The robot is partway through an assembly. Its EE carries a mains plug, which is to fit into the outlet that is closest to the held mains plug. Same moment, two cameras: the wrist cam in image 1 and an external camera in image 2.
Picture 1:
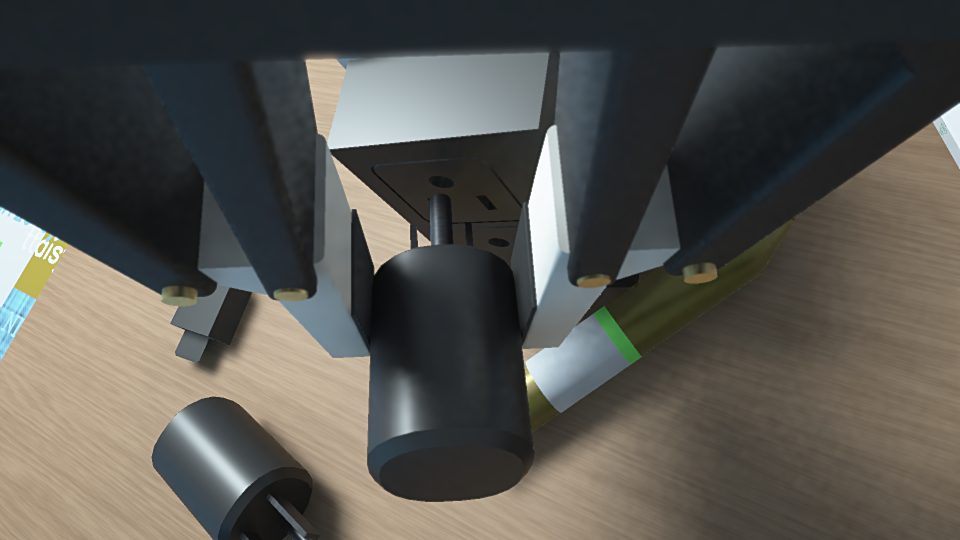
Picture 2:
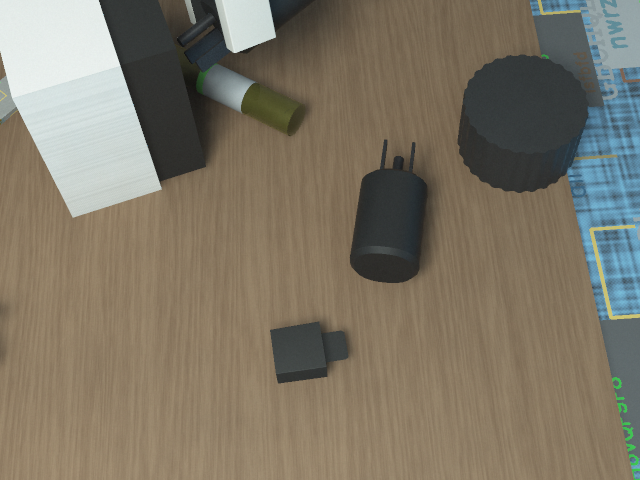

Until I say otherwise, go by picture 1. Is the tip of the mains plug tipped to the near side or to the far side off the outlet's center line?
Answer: far side
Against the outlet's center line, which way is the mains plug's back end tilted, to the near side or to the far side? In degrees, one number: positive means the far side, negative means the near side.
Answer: -18.5
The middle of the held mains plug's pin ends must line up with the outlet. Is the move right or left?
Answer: right
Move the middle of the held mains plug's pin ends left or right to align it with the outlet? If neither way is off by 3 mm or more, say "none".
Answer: none
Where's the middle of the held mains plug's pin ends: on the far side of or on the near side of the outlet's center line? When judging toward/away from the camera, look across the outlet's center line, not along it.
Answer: far side
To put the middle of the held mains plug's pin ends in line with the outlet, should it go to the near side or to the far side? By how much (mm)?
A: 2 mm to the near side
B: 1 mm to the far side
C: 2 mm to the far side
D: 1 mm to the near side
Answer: A
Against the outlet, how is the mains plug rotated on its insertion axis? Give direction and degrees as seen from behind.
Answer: Clockwise 24.6°
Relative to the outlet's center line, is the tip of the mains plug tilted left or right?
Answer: left
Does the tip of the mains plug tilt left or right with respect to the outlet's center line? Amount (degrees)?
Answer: 10.0° left
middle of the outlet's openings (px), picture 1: [452, 194]
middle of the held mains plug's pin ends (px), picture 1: [440, 216]
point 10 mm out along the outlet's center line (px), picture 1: [445, 233]
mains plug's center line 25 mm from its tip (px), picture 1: [444, 307]
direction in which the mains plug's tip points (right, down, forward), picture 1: [-0.06, -0.79, 0.61]
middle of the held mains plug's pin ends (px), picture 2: [186, 53]
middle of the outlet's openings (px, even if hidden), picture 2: [173, 51]
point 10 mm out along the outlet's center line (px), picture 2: [195, 45]
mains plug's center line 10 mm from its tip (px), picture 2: [205, 39]
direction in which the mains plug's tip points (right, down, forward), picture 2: [-0.77, 0.63, -0.12]
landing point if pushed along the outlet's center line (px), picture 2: [175, 57]
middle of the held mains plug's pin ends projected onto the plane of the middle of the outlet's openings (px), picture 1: [444, 196]
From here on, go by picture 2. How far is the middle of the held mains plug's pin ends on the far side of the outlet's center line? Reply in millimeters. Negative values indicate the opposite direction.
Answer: -1
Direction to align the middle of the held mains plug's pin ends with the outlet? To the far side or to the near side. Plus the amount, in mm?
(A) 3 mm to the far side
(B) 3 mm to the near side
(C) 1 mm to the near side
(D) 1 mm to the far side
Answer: D
